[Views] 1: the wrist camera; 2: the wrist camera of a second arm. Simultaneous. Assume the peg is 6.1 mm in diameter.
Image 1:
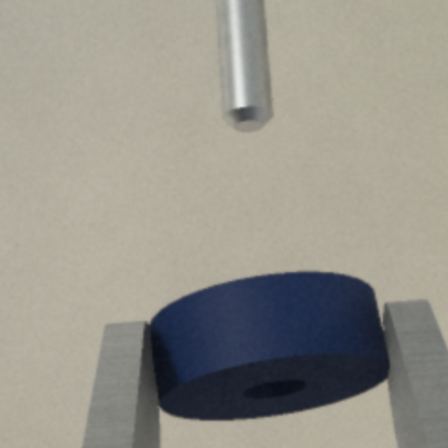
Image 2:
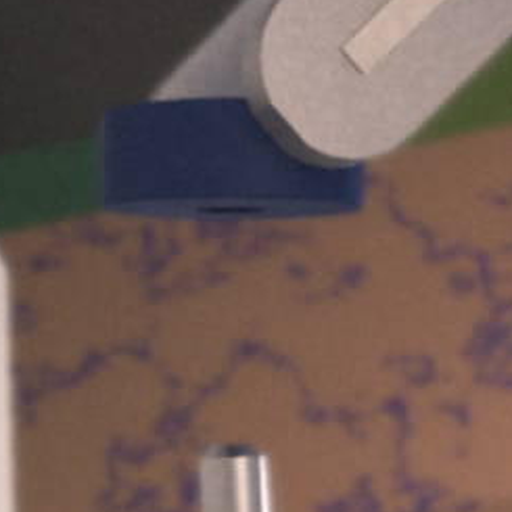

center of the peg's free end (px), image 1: (248, 126)
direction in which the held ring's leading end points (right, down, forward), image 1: [-0.12, -0.87, 0.47]
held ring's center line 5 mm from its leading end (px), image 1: (269, 355)
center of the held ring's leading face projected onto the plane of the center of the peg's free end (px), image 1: (248, 122)
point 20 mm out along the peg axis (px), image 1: (260, 292)
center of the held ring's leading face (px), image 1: (261, 310)
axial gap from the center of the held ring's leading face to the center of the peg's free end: 22 mm

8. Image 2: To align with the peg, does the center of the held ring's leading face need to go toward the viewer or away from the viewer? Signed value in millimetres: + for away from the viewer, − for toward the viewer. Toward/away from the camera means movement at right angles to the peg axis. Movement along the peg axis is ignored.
0

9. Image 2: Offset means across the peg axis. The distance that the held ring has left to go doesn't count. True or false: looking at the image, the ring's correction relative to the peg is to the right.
False
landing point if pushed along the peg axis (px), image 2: (243, 444)
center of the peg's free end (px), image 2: (231, 444)
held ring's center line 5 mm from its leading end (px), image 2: (231, 157)

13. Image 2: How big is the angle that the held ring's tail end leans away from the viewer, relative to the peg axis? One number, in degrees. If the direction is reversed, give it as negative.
-5

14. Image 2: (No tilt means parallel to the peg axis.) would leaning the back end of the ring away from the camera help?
yes
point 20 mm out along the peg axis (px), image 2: (220, 235)

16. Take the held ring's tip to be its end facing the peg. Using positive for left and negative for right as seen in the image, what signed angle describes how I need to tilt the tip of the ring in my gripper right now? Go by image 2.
-4°
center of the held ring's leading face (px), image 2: (230, 210)
